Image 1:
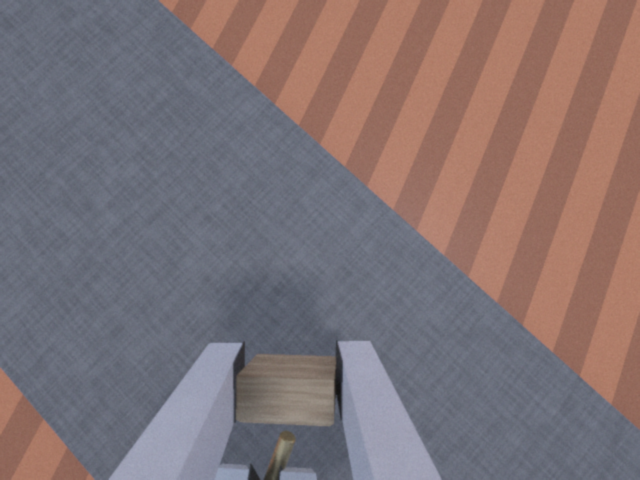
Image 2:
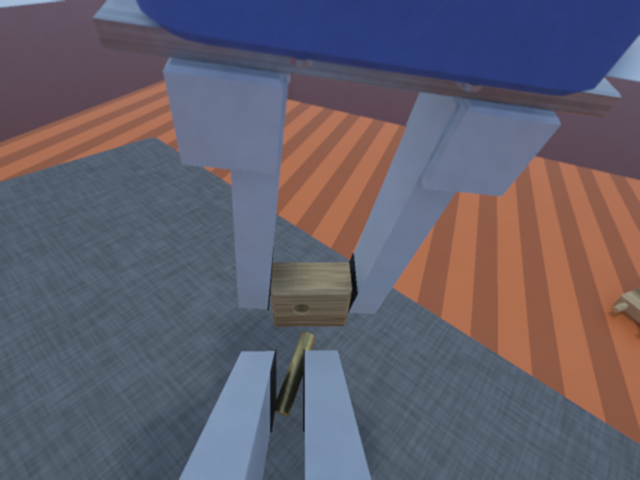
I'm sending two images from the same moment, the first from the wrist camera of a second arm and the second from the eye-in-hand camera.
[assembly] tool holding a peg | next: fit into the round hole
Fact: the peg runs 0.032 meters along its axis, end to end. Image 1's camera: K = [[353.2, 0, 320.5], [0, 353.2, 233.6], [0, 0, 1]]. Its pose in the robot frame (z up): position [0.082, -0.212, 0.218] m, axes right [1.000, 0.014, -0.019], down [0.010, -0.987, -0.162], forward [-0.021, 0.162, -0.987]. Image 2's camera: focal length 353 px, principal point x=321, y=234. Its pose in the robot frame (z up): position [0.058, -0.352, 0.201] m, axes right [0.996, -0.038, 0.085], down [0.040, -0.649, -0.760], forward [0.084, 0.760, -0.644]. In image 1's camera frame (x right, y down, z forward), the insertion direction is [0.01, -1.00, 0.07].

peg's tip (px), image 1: x=288, y=435
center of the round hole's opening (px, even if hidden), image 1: x=279, y=409
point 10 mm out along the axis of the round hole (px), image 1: x=279, y=437
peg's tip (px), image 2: x=308, y=334
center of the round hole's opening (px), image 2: x=301, y=309
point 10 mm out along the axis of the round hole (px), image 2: x=301, y=330
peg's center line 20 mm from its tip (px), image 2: x=291, y=382
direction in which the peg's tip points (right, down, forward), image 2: [0.31, -0.75, 0.59]
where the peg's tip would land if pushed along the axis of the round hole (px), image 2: x=308, y=312
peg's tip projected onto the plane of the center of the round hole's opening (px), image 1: x=288, y=407

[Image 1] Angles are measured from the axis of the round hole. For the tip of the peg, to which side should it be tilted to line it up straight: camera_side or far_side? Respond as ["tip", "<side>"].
["tip", "far_side"]

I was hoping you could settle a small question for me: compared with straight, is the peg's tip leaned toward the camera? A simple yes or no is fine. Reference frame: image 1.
Yes

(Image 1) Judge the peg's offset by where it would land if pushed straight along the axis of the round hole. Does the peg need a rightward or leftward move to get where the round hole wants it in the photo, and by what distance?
Leftward, 3.4 mm

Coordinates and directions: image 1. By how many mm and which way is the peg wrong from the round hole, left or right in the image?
3.4 mm right

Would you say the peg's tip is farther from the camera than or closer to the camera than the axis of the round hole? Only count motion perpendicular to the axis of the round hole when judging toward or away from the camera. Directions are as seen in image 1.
farther

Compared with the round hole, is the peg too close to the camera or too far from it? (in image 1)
Too far

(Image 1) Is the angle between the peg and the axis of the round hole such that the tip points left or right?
right

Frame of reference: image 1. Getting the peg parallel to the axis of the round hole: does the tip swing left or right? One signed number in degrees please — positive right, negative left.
-18

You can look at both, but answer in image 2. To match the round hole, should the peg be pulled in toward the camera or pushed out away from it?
Pulled in

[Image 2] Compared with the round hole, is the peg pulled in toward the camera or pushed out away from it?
Pushed out

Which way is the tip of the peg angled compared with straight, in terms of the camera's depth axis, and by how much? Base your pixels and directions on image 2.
Toward the camera, 7°

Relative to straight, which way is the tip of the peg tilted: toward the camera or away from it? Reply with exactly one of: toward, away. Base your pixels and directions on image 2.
toward
